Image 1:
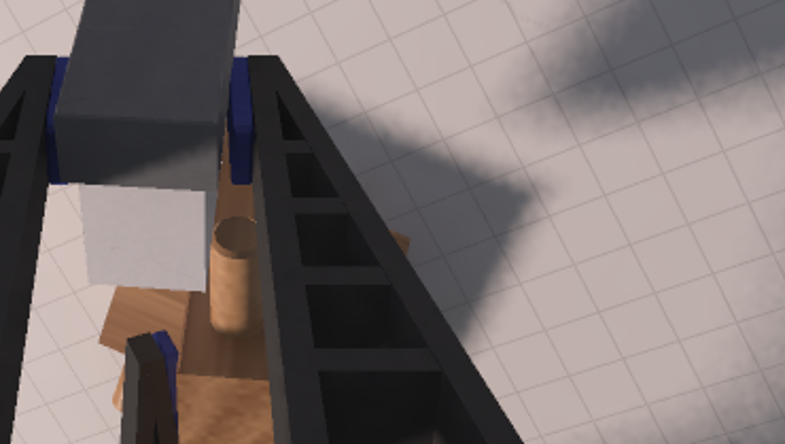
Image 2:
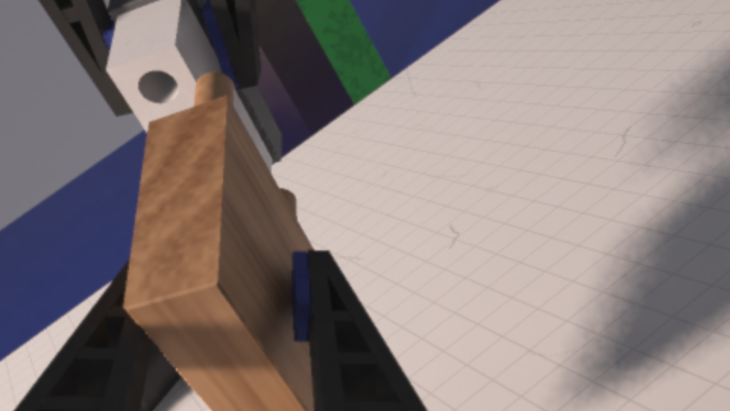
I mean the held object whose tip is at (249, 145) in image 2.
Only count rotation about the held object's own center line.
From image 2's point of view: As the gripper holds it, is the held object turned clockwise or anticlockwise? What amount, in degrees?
anticlockwise, 24°

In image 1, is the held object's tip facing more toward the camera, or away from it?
toward
